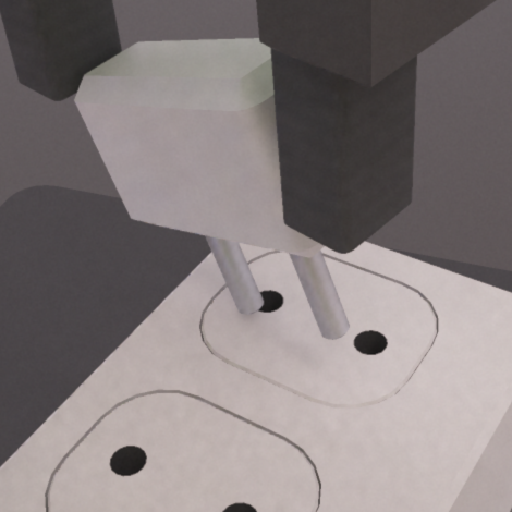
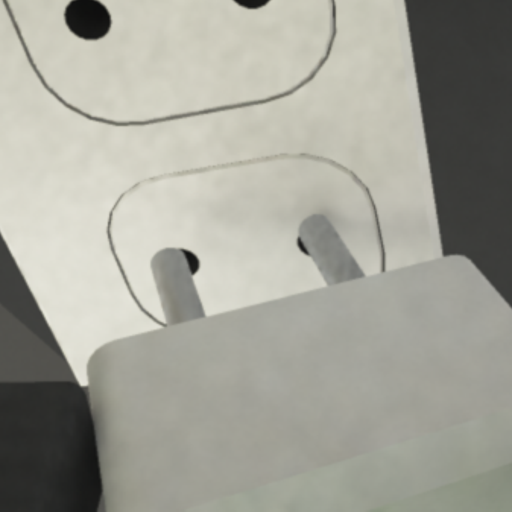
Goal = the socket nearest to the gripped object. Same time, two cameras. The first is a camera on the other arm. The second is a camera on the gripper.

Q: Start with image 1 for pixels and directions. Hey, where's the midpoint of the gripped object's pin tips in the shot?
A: (292, 319)

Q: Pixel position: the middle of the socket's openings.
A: (317, 321)

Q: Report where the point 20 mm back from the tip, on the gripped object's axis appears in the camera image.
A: (246, 210)

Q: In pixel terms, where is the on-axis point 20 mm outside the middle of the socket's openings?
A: (312, 225)

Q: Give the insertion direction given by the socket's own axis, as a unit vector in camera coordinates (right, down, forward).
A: [0.07, 0.75, 0.66]

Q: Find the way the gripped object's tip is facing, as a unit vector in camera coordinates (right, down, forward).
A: [0.34, 0.82, 0.45]

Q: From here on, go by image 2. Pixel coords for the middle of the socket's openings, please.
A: (248, 252)

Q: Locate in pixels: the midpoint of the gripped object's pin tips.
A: (242, 242)

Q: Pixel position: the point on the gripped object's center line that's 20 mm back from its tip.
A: (291, 348)

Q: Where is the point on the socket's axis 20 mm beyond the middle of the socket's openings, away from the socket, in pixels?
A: (235, 365)

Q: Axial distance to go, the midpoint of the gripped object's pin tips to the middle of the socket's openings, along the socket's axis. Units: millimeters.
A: 5 mm

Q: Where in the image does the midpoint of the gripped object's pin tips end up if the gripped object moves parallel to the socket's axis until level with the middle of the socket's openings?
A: (244, 218)

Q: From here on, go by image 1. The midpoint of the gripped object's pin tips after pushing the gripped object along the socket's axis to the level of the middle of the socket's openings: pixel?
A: (293, 341)

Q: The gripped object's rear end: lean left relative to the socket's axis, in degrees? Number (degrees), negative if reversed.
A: +16

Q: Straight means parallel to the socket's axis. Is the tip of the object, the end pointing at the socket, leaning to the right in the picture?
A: Yes

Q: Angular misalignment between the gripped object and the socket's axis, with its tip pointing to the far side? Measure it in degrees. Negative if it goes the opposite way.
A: -12

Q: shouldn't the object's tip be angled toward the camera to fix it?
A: no

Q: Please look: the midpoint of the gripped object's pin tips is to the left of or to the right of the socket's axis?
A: left

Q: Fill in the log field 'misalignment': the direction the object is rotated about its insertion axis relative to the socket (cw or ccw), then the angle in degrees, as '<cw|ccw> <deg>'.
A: cw 10

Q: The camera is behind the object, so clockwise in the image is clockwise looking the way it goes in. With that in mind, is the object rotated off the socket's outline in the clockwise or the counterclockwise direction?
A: It's rotated off in the clockwise direction.

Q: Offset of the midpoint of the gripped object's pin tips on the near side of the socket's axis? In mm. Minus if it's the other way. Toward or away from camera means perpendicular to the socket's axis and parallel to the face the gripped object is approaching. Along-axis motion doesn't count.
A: +4

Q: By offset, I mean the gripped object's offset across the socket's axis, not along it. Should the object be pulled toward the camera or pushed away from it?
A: pushed
